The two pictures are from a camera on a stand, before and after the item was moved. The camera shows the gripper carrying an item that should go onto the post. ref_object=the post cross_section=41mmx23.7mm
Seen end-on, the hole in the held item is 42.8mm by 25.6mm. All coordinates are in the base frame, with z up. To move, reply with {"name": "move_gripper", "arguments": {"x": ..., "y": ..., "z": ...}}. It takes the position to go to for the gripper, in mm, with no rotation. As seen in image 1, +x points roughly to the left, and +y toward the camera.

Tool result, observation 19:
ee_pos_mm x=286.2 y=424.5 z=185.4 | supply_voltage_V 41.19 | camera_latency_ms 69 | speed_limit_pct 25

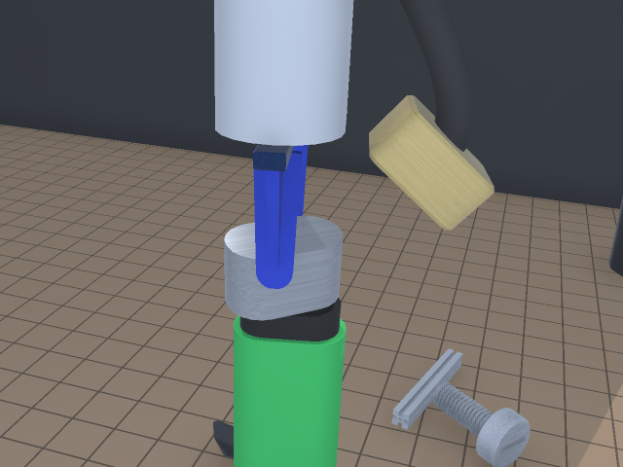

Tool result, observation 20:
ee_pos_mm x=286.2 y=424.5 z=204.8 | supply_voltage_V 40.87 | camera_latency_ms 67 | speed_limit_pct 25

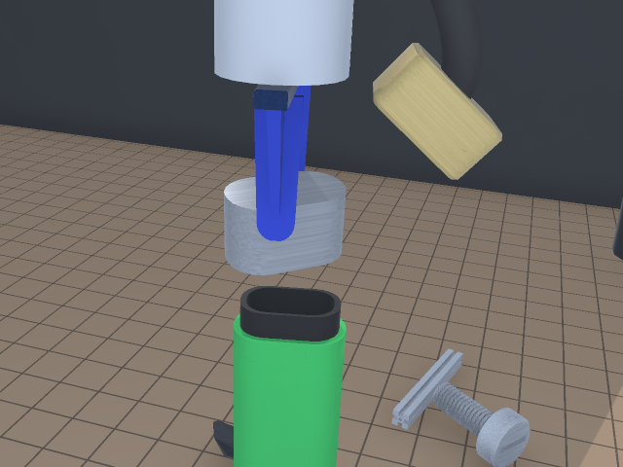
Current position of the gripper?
x=286.2 y=424.5 z=204.8
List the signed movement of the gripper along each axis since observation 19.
x=0.0 y=0.0 z=19.4
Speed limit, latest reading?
25%
